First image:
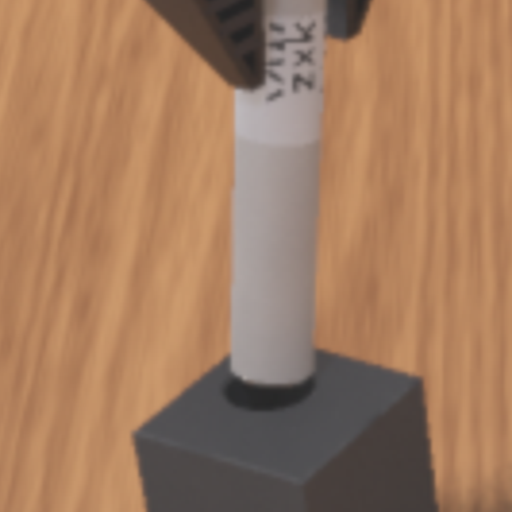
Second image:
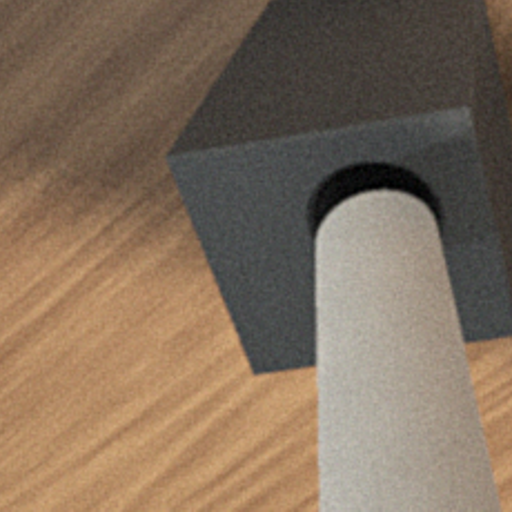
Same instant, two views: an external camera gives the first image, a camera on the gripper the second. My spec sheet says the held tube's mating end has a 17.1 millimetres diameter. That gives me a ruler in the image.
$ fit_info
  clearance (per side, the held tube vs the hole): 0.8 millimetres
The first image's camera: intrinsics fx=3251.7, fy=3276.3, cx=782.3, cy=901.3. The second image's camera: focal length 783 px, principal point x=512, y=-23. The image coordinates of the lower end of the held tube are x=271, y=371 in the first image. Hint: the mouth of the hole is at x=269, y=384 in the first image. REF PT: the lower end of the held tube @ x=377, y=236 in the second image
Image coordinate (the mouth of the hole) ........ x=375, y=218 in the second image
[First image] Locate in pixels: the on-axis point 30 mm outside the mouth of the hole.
x=249, y=256

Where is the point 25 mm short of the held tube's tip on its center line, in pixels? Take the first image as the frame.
x=274, y=256

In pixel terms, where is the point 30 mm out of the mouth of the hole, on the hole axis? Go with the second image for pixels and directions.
x=337, y=395

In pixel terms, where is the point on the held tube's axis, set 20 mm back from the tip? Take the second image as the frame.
x=390, y=346

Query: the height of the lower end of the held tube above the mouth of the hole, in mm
3.1

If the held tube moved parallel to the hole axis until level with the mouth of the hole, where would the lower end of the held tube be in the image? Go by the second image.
x=379, y=222

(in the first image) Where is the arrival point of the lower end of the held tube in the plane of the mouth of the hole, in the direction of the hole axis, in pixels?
x=273, y=384

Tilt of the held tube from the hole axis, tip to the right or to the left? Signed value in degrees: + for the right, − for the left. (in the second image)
-12.1

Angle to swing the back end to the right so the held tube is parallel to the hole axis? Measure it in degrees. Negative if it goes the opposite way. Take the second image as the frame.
-12.1

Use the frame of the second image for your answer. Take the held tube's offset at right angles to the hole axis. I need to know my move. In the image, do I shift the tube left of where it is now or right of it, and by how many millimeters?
Left of it, 0.7 mm

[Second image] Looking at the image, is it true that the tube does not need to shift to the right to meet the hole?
Yes

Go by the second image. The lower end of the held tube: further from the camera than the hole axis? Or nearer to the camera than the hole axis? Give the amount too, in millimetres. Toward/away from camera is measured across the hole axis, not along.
0.5 mm further

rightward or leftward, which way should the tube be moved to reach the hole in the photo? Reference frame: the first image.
leftward

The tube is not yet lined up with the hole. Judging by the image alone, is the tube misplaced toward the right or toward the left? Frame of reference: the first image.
Toward the right
